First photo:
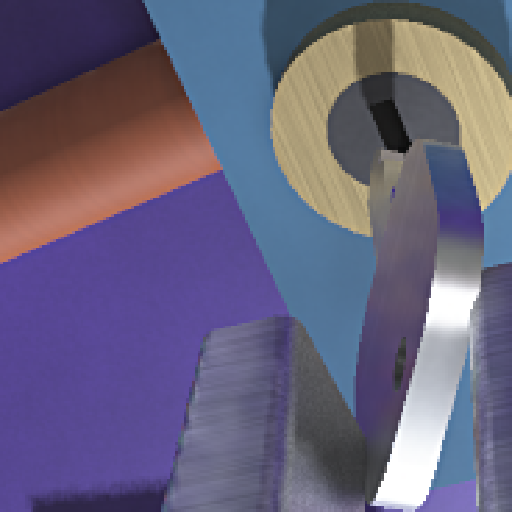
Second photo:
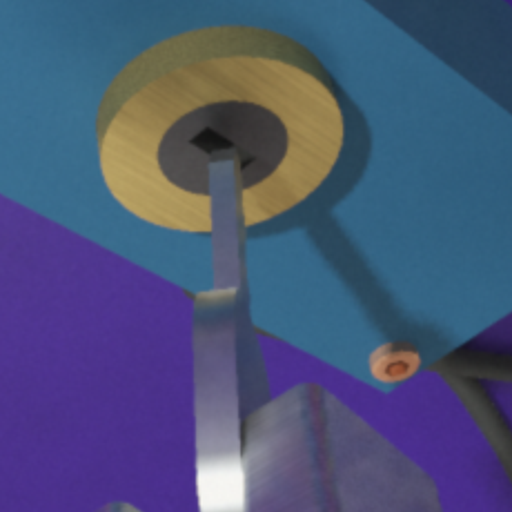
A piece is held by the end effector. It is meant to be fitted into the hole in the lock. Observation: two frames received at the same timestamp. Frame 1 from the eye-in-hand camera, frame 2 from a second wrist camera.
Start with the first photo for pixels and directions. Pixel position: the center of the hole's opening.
[393, 133]

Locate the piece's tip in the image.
[385, 160]

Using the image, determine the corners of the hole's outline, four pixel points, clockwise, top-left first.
[367, 105], [393, 98], [418, 160], [394, 167]

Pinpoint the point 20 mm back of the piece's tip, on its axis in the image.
[402, 256]

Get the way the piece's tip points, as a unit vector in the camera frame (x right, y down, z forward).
[-0.09, -0.34, 0.94]

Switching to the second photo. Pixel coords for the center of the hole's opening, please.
[223, 149]

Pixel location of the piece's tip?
[225, 155]

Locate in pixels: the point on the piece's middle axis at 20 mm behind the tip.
[235, 344]

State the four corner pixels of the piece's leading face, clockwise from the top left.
[211, 150], [236, 147], [239, 159], [215, 163]

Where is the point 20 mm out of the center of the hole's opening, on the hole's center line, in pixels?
[260, 311]

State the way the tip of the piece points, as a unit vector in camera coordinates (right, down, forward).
[-0.05, -0.85, 0.52]

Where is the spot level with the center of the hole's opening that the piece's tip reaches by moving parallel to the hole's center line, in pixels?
[221, 137]

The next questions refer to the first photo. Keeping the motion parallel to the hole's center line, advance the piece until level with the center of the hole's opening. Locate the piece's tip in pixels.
[388, 147]

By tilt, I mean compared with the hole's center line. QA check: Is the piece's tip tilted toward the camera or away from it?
The tip is tilted 7.5° away from the camera.

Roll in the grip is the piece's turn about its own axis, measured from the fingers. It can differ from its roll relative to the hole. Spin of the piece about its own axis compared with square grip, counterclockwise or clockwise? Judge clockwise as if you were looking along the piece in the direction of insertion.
clockwise

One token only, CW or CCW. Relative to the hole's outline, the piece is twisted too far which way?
CW

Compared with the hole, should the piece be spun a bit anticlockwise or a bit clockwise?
anticlockwise
